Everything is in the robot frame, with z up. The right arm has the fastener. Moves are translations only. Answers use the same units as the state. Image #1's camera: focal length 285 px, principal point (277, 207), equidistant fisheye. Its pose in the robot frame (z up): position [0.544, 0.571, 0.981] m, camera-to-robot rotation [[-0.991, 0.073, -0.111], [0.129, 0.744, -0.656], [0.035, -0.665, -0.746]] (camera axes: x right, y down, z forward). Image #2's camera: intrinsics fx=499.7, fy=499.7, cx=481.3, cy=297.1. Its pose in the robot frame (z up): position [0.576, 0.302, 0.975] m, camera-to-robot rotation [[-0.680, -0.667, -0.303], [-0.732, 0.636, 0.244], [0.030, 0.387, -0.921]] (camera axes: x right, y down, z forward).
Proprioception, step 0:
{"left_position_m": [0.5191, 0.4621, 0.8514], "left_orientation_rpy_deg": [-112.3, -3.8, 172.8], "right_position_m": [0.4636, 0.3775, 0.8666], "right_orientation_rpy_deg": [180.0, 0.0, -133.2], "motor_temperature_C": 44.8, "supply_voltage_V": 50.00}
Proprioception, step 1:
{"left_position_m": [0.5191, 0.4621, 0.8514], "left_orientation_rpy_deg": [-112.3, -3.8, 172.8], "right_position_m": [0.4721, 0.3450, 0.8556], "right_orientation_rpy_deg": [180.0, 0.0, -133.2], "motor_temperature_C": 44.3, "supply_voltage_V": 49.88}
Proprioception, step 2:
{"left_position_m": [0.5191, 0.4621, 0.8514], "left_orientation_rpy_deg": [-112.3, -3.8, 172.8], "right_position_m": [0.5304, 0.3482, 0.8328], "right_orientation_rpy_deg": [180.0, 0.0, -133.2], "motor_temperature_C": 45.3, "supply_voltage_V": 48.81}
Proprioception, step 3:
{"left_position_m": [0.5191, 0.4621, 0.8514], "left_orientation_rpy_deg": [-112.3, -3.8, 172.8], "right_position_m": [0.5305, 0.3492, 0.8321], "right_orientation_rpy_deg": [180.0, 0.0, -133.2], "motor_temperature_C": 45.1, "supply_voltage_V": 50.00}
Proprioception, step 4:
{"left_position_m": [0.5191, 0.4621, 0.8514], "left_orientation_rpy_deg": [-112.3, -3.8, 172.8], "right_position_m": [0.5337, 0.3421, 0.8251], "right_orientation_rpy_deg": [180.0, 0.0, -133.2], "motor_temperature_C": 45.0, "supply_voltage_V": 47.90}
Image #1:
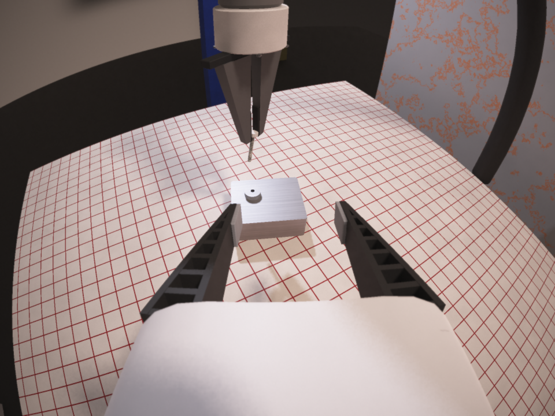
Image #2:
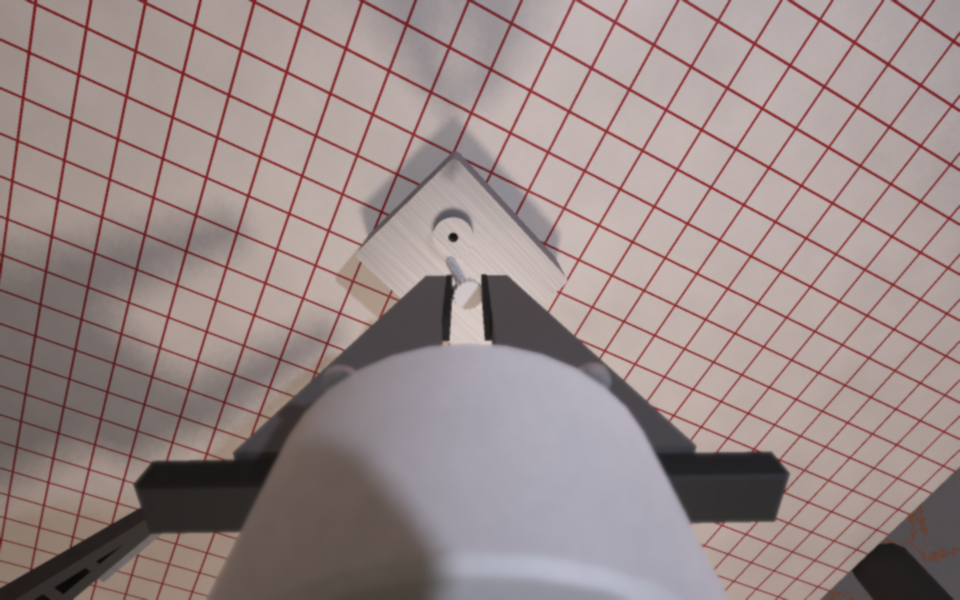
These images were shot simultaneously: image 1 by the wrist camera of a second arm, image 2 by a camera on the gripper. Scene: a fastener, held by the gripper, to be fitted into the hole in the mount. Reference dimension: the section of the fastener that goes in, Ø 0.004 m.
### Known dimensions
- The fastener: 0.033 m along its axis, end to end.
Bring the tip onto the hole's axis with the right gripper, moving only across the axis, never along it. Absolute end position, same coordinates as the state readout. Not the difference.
[0.5316, 0.3439, 0.8251]

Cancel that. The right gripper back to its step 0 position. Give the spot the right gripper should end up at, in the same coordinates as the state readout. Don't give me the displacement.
[0.4636, 0.3775, 0.8666]

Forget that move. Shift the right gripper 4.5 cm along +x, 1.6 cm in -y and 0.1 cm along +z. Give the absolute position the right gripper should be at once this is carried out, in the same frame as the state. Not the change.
[0.5787, 0.3261, 0.8261]
